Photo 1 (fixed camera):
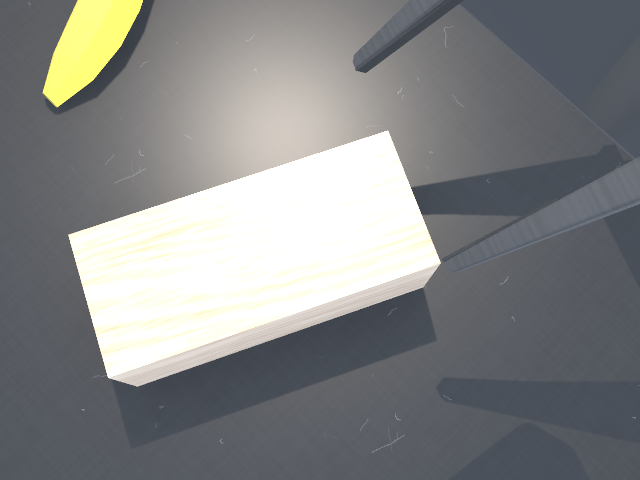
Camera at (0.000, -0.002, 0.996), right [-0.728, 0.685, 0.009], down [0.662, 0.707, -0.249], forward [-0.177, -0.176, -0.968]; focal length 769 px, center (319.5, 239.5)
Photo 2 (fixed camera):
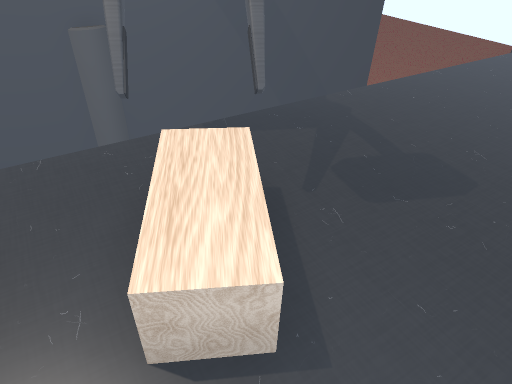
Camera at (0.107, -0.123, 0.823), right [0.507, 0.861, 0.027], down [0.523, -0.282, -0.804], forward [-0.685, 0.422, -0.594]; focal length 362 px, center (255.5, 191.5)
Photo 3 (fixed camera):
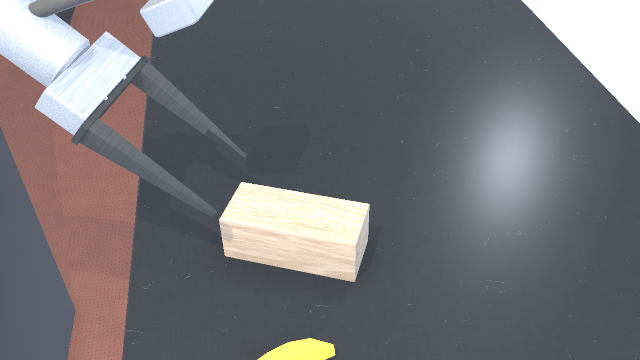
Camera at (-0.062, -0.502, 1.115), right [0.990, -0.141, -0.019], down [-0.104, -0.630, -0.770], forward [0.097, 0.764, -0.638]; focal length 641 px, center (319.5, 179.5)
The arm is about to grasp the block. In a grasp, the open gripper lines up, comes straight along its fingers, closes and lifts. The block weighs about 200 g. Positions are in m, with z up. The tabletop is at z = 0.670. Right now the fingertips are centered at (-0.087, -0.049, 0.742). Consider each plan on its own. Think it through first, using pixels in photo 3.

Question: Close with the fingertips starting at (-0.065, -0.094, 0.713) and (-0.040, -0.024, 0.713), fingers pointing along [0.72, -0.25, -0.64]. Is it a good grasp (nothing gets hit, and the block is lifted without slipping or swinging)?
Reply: Open fingertips: (260, 239) and (280, 186)
Their height above the table: 0.043 m
Way in: clear.
The fingers overlap it by 0.010 m from their tips.
Width at the pads: 0.056 m
Once gripped, the pads press on it about 5° from head-on.
Weight: about 200 g
Center of mass: (296, 230)
The pads can hold that.
Answer: Yes.

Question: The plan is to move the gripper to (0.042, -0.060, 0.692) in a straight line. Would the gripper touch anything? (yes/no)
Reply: Path of the gripper's tip: (230, 184) to (371, 218)
Height above the table: 0.072 m to 0.022 m
After 0.064 m, a finger hits the block at (285, 229).
Answer: yes

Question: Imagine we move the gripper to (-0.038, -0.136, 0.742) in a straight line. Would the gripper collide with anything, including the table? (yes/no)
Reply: Path of the gripper's tip: (230, 184) to (295, 246)
Height above the table: 0.072 m to 0.072 m
Nothing is in the way.
Answer: no

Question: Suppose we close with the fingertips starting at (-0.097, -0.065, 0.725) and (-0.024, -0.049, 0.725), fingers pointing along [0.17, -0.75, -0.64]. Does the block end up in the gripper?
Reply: Open fingertips: (222, 212) and (299, 192)
Their height above the table: 0.055 m
Way in: clear.
Between the pads: nothing. They close 0.007 m to the side of it.
Answer: No.

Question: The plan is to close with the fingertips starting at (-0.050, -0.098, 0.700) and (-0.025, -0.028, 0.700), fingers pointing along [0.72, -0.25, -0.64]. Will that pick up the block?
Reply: Open fingertips: (279, 251) and (297, 198)
Their height above the table: 0.030 m
Way in: clear.
The fingers overlap it by 0.031 m from their tips.
Width at the pads: 0.058 m
Once gripped, the pads press on it about 5° from head-on.
Weight: about 200 g
Center of mass: (296, 230)
The pads can hold that.
Answer: Yes

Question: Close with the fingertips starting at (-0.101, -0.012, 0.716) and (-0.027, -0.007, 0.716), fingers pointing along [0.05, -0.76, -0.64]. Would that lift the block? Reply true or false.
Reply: Open fingertips: (217, 183) and (292, 172)
Their height above the table: 0.046 m
Way in: clear.
Between the pads: nothing. They close 0.004 m short of it.
Answer: false

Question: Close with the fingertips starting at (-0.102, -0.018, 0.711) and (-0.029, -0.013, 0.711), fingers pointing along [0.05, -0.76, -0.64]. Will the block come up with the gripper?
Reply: Open fingertips: (216, 191) and (291, 180)
Their height above the table: 0.041 m
Way in: clear.
The fingers overlap it by 0.004 m from their tips.
They meet a corner or a slope.
That's too steep for friction to hold.
Answer: No

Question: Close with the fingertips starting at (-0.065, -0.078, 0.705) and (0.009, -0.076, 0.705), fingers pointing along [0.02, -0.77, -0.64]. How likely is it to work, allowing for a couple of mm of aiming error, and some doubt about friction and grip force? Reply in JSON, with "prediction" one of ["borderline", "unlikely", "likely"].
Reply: Open fingertips: (259, 234) and (339, 223)
Their height above the table: 0.035 m
Way in: a finger hits the block at (256, 211).
Answer: {"prediction": "unlikely"}
